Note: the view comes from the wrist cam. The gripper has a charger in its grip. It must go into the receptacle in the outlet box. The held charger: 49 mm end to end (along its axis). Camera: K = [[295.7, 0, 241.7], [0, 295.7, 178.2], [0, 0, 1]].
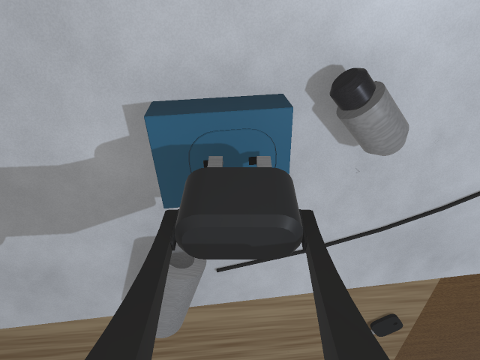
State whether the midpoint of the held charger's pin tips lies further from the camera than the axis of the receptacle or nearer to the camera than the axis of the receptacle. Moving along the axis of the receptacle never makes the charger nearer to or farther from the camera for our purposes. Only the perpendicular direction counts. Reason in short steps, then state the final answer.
Tip at [239, 159], receptacle at [233, 162]
Gap along the axis ≈ 4.5 mm
Pushed straight in, it lands at [238, 154]
Its miss has a component of 6.7 px nearer to the camera
Scale that way ≈ 1.83 px/mm
Offset = 6.7 / 1.83 = 3.7 mm
=> Nearer
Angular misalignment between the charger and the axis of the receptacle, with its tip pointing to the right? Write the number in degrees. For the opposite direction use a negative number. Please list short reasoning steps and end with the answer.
Tip at [239, 159]
30 mm back along its center line: [239, 203]
If it were straight, that would be at [246, 196]
The difference has a component of 8.6 px to the left
At about 2.6 px/mm, that's 8.6 / 2.6 = 3.3 mm
Its tail end leans asin(3.3 / 30) = 6° that way, so its tip points to the right
=> 6
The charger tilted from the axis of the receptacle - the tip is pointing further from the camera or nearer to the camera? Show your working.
Tip at [239, 159]
30 mm back along its center line: [239, 203]
If it were straight, that would be at [246, 196]
The difference has a component of 7.0 px further from the camera
At about 2.1 px/mm, that's 7.0 / 2.1 = 3.3 mm
Its tail end leans asin(3.3 / 30) = 6° that way, so its tip points nearer to the camera
=> Nearer
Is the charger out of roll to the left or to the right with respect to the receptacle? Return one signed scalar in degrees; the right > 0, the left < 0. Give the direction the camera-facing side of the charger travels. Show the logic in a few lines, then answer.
Across its tip, its midline runs from [209, 159] to [270, 159]
Matched to the receptacle, that would run from [209, 159] to [270, 158]
So it's rolled about 1° to the right
=> 1
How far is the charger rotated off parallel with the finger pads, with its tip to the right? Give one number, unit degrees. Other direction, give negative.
0
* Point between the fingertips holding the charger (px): [239, 213]
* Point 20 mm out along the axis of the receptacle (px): [236, 184]
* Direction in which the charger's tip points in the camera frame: [0.00, -0.63, 0.78]
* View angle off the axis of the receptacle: 29°
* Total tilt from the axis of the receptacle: 9°
